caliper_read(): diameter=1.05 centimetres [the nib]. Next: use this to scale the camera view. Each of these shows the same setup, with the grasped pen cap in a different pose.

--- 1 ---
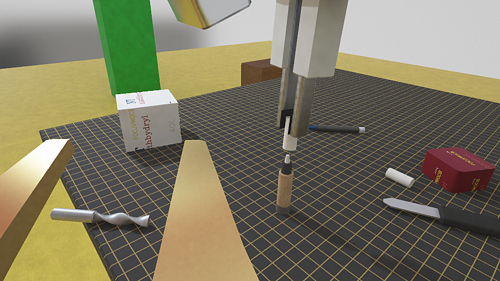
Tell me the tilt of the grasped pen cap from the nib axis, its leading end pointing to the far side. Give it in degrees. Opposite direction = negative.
-10
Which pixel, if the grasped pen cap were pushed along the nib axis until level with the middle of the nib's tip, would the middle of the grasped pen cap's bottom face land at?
[288, 155]
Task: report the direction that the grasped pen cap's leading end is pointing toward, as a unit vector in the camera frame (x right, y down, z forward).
[-0.07, 0.95, 0.30]

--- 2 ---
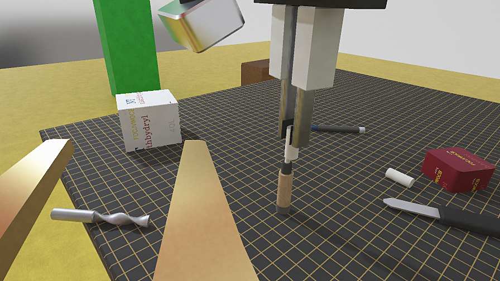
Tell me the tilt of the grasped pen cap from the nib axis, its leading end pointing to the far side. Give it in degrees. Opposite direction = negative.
0
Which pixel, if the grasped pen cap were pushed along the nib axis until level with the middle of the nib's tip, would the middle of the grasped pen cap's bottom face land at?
[291, 156]
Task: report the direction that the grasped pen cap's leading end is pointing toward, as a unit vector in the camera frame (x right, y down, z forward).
[-0.02, 0.89, 0.45]

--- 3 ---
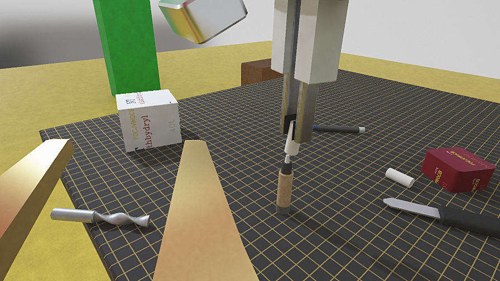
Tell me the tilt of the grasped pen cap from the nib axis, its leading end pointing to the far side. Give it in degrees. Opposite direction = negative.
0
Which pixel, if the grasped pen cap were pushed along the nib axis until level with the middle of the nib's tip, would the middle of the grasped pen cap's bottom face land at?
[290, 157]
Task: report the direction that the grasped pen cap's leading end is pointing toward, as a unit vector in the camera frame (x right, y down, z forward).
[-0.13, 0.88, 0.46]

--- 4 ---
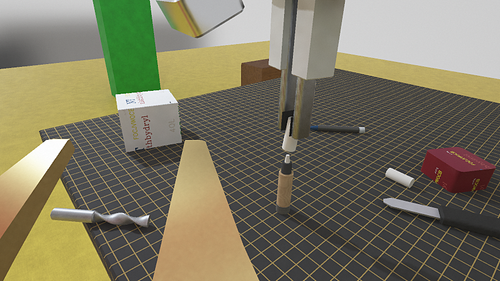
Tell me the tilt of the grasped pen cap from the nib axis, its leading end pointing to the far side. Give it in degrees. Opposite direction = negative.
-2
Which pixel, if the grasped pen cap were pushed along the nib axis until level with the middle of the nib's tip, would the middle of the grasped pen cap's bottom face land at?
[287, 156]
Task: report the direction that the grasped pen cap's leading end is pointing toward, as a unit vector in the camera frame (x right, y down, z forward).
[-0.14, 0.89, 0.44]

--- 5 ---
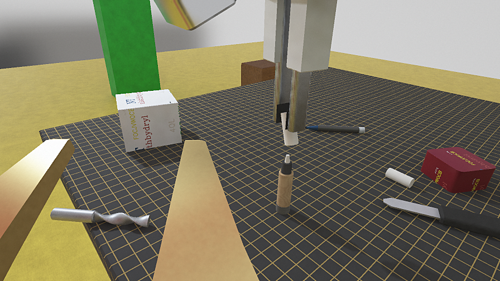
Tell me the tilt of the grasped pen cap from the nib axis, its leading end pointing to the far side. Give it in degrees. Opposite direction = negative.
-17
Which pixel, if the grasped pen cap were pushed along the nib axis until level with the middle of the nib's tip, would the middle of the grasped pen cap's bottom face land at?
[290, 157]
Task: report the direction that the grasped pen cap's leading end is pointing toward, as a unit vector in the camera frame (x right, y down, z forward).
[0.15, 0.98, 0.14]

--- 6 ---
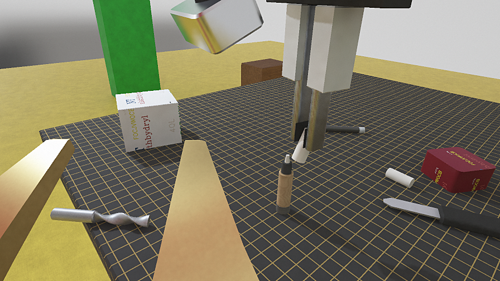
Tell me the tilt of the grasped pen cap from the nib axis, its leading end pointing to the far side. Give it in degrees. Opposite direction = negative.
-13
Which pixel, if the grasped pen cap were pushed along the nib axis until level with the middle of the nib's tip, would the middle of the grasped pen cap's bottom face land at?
[297, 162]
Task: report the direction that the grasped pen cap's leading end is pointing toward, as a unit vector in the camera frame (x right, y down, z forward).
[-0.35, 0.89, 0.28]

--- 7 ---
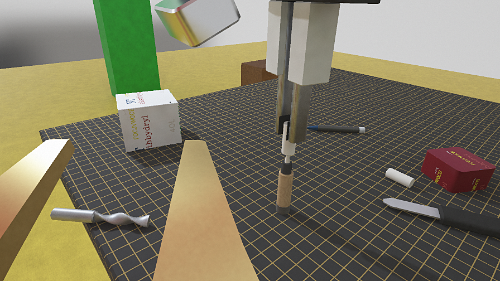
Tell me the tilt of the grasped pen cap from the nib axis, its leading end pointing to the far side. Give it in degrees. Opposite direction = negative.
0
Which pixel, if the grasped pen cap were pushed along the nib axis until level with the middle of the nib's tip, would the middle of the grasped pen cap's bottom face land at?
[287, 155]
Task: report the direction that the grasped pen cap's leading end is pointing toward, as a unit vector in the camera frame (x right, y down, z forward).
[-0.02, 0.89, 0.45]

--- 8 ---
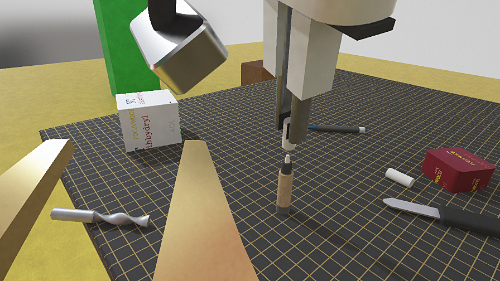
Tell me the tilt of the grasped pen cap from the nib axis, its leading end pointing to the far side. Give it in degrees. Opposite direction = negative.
17
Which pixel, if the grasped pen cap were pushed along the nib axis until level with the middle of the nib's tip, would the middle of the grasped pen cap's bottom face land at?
[287, 155]
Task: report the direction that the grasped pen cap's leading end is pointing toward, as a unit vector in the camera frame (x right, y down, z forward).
[0.03, 0.72, 0.69]
